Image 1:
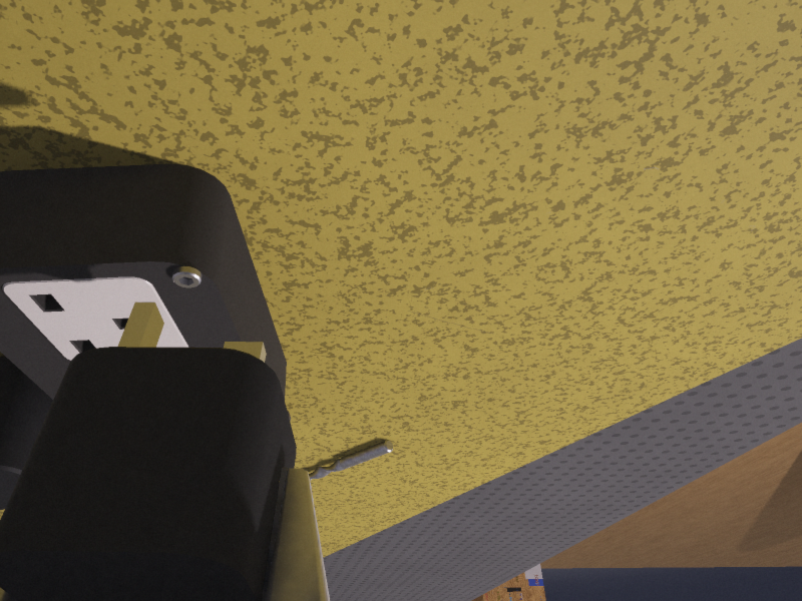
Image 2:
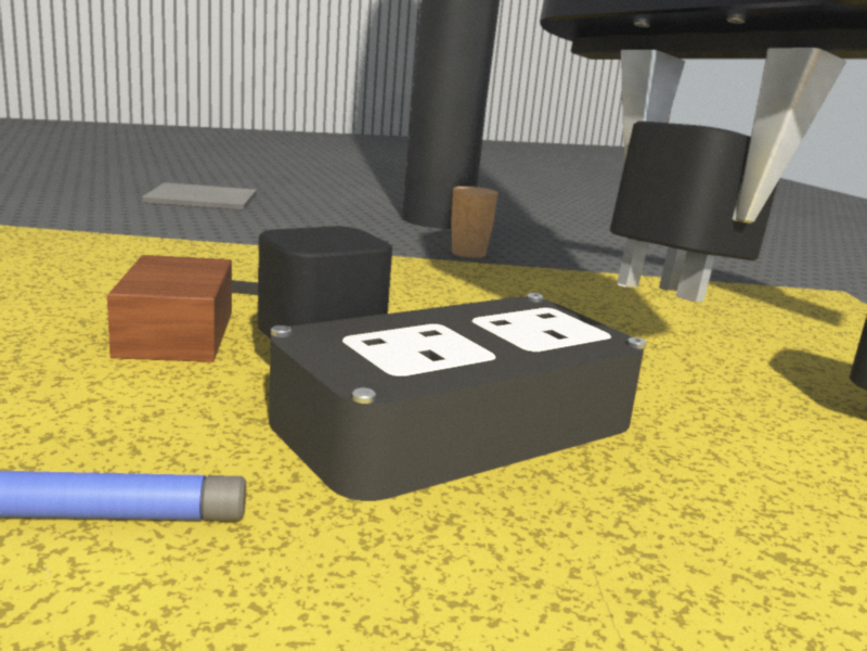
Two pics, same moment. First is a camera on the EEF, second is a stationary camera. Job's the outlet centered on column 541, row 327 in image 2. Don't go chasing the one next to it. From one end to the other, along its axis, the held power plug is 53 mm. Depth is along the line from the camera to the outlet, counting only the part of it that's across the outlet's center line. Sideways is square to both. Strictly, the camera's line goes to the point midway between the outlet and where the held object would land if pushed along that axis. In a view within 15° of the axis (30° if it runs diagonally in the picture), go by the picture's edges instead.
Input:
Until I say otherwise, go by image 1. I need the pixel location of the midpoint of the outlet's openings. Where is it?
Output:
[104, 324]
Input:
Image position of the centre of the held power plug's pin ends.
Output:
[210, 345]
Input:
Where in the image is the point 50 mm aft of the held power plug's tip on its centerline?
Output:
[144, 592]
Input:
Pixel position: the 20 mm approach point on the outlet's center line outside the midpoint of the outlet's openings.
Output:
[88, 396]
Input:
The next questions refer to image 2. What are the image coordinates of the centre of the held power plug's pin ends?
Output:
[670, 294]
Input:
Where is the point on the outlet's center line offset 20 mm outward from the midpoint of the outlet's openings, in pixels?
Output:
[548, 273]
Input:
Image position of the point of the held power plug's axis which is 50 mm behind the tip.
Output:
[707, 142]
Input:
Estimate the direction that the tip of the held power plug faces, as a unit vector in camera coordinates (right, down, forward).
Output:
[-0.18, 0.97, 0.19]
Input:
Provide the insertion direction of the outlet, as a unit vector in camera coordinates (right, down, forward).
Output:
[-0.09, 0.94, 0.33]
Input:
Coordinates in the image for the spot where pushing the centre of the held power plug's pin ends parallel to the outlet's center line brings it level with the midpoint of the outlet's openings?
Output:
[659, 352]
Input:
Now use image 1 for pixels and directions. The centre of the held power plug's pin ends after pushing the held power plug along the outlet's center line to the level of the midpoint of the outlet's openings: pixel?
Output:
[220, 266]
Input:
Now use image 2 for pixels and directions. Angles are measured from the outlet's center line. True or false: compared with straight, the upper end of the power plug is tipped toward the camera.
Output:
False
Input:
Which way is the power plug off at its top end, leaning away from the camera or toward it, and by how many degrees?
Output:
Away from the camera, 9°
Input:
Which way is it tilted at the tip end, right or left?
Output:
left
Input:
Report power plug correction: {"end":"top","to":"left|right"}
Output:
{"end":"top","to":"left"}
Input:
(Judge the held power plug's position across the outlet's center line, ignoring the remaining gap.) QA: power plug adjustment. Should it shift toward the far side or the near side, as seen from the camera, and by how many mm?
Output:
Far side, 6.2 mm
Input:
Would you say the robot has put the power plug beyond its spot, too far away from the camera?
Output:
No
